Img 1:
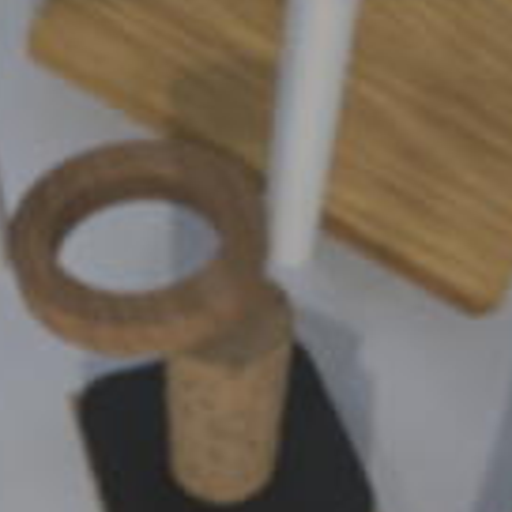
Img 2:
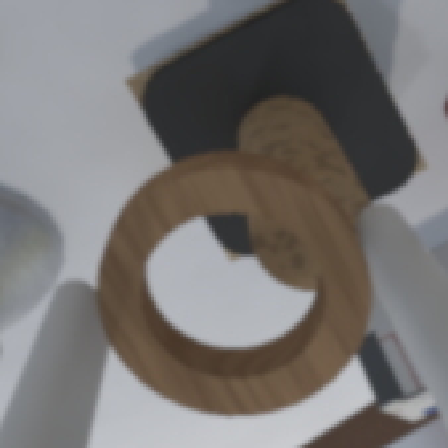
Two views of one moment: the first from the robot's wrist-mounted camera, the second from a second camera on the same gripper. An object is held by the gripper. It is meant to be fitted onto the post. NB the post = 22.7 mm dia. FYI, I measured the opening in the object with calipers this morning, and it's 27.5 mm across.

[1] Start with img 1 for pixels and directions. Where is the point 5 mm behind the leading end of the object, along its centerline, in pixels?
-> [137, 236]
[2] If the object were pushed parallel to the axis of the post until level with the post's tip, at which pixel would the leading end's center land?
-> [143, 305]
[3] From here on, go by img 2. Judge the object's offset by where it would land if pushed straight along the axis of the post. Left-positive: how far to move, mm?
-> -15 mm
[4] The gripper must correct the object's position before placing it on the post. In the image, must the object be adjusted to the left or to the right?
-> To the right
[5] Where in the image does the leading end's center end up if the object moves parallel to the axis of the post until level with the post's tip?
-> [229, 236]
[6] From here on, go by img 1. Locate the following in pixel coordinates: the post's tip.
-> [229, 315]
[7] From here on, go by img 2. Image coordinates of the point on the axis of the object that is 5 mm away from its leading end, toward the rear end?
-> [232, 290]
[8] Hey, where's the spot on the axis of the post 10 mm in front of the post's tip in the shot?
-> [325, 266]
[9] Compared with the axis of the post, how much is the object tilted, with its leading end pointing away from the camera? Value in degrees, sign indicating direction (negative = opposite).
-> 1
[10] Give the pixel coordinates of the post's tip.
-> [315, 234]
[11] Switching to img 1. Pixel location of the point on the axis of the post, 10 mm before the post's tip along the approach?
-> [231, 273]
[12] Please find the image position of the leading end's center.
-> [140, 259]
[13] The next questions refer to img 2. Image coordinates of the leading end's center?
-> [232, 271]
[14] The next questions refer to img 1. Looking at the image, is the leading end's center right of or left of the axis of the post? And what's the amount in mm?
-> left, 15 mm
